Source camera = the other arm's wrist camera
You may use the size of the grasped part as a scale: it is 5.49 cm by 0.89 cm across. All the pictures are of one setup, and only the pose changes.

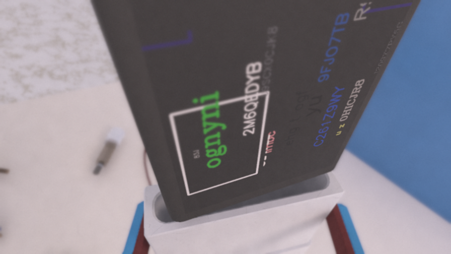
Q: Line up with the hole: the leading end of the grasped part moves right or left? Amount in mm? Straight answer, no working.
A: 3.3 mm left
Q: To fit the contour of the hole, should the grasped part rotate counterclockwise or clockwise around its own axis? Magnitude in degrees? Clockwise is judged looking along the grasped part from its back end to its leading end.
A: 6° clockwise
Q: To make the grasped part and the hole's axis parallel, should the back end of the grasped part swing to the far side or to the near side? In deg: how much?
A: 1° to the near side
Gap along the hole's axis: 2.4 mm

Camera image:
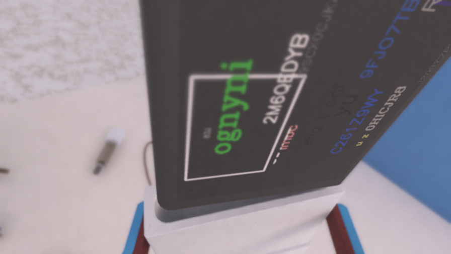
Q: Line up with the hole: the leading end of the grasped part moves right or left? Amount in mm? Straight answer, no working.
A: 3.3 mm left
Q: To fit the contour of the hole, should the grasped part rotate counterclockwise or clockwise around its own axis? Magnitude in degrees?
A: 0°
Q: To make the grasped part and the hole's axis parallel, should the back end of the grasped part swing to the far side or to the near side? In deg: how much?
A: 3° to the near side
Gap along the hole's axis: 8.1 mm

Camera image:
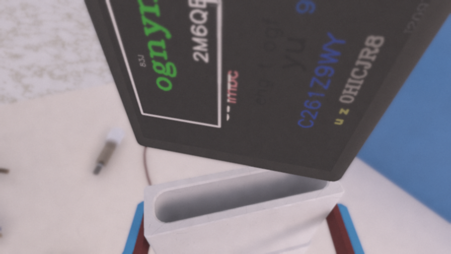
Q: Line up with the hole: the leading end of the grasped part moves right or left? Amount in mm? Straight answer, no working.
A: 4.0 mm right
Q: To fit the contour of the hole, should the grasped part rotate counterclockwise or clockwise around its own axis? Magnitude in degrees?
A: 25° counterclockwise
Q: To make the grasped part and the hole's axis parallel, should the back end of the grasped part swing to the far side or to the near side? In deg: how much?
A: 0°
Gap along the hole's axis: 17.7 mm

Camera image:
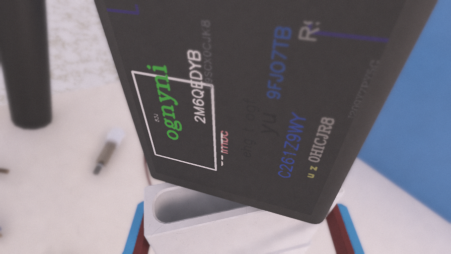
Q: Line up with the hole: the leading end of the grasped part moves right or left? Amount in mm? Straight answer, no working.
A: 4.0 mm right
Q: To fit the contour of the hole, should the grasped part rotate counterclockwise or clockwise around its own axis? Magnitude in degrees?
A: 31° counterclockwise
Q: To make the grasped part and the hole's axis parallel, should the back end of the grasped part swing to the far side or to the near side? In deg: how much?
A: 5° to the near side
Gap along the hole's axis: 1.5 mm

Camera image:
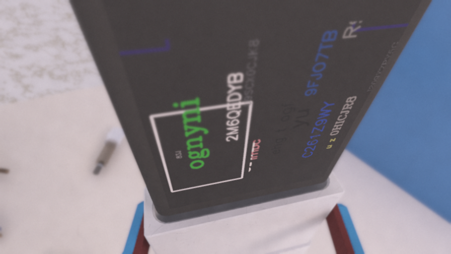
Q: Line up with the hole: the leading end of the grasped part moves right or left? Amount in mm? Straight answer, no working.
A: 0.0 mm
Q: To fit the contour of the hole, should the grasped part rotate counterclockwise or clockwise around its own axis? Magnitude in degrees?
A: 0°
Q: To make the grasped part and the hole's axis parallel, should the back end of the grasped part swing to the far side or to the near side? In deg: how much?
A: 0°
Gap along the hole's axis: 1.1 mm

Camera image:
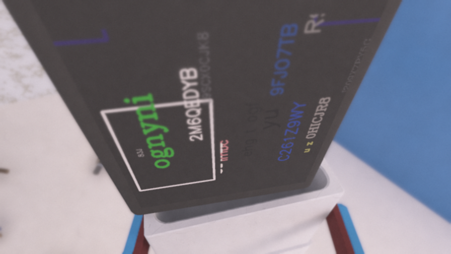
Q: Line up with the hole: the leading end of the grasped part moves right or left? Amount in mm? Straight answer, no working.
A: 6.5 mm right
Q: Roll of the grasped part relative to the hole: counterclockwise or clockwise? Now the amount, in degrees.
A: 3° clockwise
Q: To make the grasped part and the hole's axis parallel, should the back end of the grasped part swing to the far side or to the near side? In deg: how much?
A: 0°
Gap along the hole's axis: 3.0 mm
